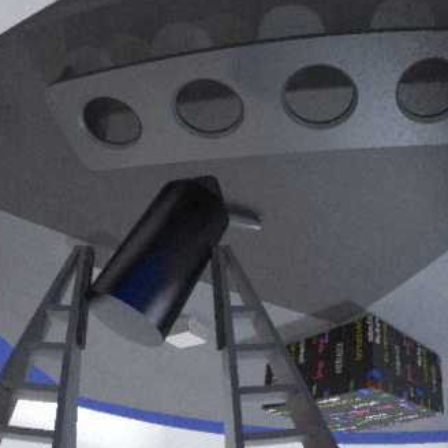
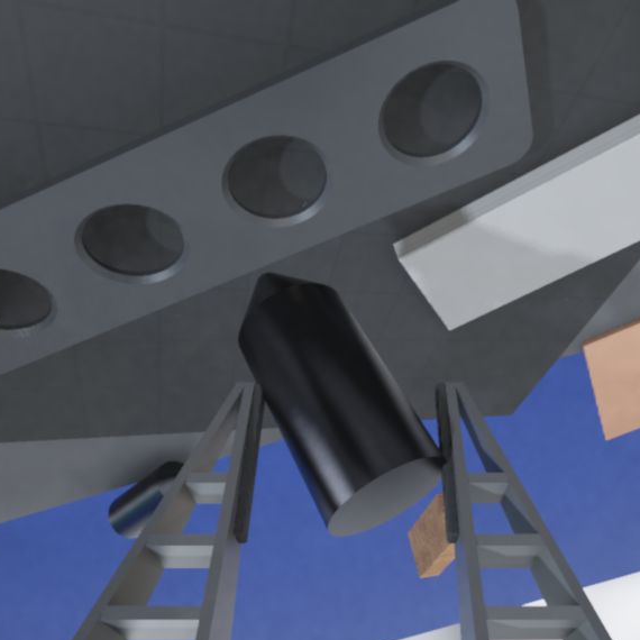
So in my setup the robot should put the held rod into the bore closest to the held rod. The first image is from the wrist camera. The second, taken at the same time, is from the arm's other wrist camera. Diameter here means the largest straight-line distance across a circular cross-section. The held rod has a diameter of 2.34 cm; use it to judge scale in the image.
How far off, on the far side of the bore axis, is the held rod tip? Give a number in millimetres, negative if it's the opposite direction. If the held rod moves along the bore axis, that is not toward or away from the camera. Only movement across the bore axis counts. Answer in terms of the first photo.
1.5
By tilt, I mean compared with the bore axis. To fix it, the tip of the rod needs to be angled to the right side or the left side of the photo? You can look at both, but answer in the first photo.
It needs to be angled to the left side.
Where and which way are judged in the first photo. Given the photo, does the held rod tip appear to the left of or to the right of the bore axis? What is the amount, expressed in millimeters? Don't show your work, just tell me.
7.0 mm right
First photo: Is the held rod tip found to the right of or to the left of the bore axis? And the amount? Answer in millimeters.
7.0 mm right
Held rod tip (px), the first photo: (211, 180)
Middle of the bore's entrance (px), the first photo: (207, 110)
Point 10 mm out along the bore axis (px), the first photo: (203, 125)
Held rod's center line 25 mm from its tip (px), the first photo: (177, 235)
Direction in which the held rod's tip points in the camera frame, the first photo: [0.47, -0.67, 0.57]
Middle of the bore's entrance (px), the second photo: (278, 184)
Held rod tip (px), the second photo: (266, 280)
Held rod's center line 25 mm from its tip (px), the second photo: (314, 364)
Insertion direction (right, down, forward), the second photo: [-0.22, -0.77, 0.59]
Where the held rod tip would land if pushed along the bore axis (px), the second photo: (251, 181)
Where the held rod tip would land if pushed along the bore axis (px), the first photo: (224, 117)
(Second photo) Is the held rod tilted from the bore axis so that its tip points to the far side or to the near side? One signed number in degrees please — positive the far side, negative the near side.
-1
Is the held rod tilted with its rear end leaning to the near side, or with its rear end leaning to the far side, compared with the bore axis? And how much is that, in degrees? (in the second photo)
1° to the far side
